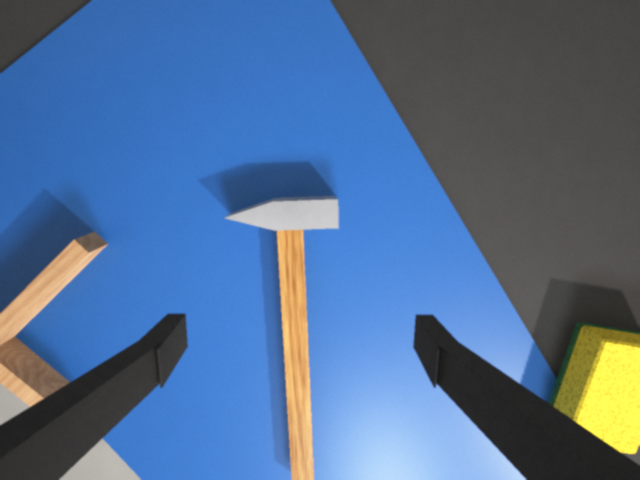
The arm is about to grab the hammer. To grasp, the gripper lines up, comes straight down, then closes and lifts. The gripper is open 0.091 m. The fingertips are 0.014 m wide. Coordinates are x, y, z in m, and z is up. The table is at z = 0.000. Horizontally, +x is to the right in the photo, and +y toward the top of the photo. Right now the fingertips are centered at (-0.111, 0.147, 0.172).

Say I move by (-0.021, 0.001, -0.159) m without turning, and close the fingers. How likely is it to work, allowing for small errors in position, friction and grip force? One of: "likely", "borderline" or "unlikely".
likely
